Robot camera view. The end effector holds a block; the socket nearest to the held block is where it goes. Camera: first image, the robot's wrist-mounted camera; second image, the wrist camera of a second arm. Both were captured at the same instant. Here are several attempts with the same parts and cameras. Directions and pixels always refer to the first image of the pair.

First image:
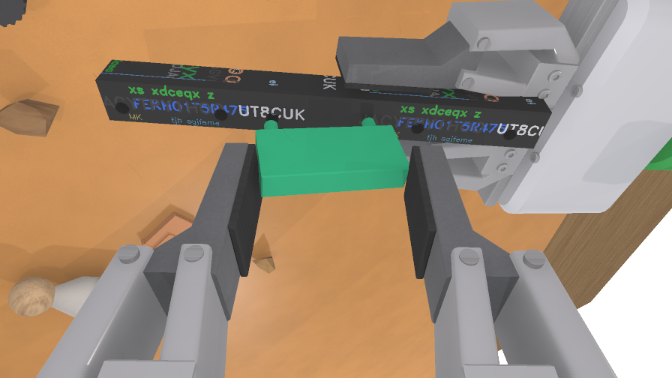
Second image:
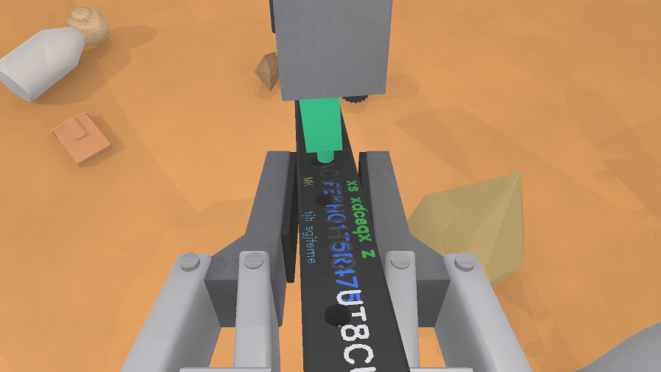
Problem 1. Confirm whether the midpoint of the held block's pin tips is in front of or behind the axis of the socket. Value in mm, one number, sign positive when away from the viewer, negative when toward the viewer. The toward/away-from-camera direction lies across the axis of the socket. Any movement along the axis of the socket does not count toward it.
-2.8
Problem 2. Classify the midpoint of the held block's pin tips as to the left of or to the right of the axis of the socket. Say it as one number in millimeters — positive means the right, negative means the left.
0.0
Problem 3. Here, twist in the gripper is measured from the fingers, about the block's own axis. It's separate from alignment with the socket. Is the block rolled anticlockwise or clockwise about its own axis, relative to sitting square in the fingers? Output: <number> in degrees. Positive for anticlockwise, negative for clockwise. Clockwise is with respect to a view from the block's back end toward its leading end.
-7.3
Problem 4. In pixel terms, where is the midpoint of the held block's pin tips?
(320, 122)

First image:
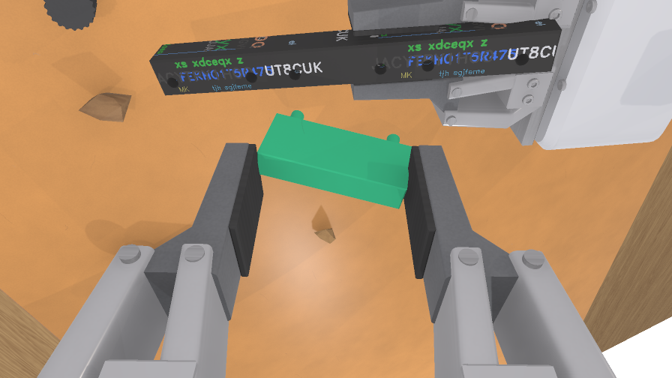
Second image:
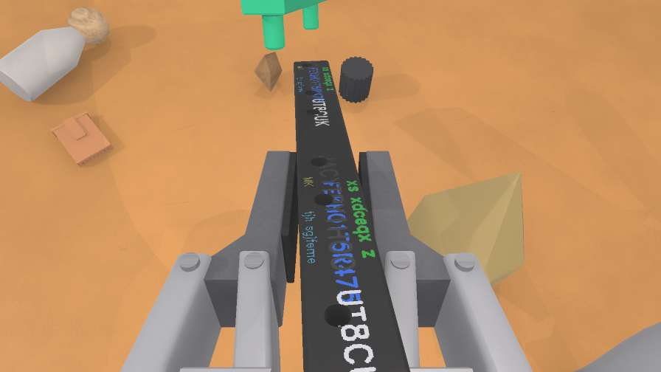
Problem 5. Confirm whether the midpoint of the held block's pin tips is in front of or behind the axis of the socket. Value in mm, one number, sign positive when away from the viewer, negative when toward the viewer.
3.4
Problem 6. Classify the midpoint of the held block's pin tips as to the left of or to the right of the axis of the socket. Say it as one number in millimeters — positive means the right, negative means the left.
6.3
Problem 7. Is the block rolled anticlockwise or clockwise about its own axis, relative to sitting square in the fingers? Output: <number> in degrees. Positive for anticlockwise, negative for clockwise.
-8.4
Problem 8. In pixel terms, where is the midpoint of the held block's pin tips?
(345, 126)

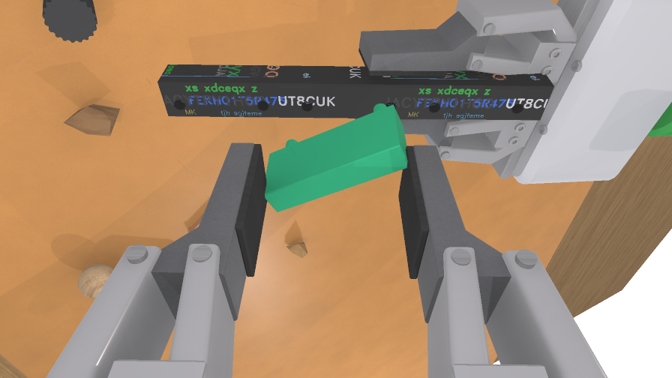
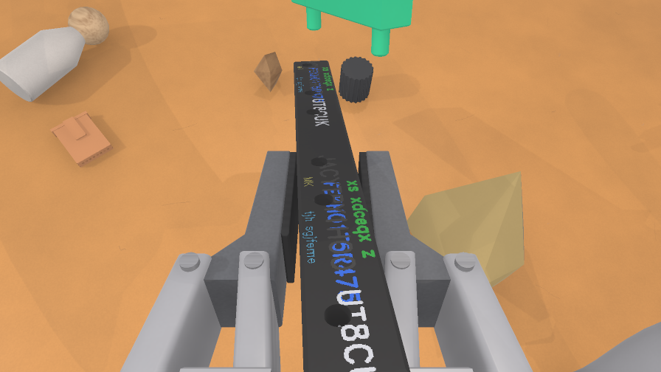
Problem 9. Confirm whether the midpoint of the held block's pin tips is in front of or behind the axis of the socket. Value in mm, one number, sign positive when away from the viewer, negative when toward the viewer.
-9.9
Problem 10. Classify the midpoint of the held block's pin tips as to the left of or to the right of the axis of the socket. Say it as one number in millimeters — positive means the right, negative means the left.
-5.7
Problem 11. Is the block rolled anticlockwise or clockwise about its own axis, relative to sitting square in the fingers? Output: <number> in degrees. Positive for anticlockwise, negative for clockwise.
26.7
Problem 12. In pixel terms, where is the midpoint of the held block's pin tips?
(334, 126)

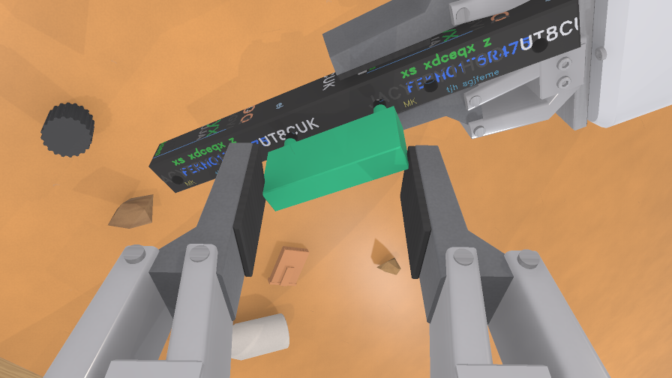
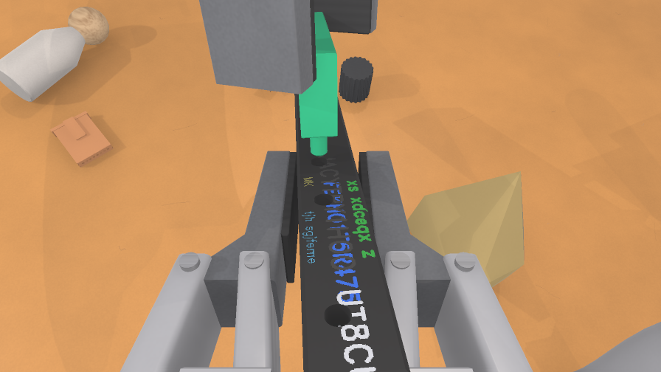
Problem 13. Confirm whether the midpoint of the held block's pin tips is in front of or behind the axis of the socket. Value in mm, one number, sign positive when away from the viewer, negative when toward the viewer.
-0.1
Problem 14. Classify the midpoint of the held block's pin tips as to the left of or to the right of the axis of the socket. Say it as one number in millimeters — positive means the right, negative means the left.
0.0
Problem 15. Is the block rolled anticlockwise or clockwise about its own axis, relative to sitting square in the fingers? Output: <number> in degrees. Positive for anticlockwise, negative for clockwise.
24.9
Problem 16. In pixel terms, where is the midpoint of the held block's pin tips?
(333, 126)

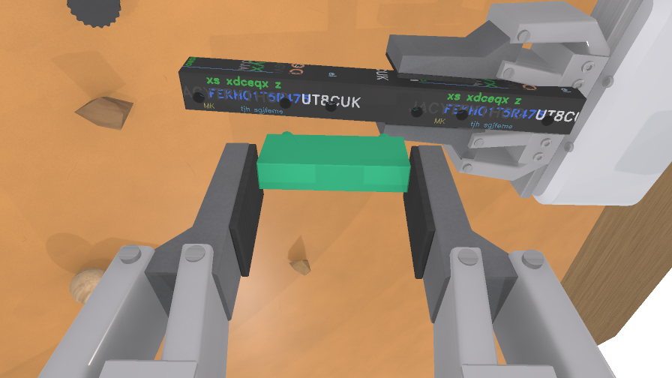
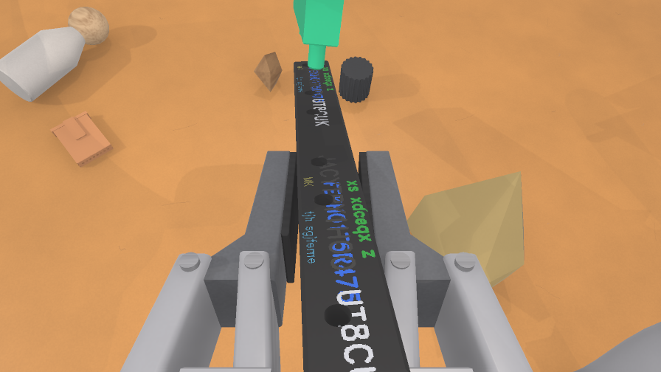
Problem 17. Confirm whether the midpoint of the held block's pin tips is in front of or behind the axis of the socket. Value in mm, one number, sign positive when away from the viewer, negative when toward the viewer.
-1.2
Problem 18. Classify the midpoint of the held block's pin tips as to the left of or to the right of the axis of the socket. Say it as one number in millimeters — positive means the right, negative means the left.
-15.4
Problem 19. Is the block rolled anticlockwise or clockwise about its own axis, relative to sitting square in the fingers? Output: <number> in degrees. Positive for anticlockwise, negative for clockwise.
-0.2
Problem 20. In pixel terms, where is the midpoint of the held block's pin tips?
(335, 137)
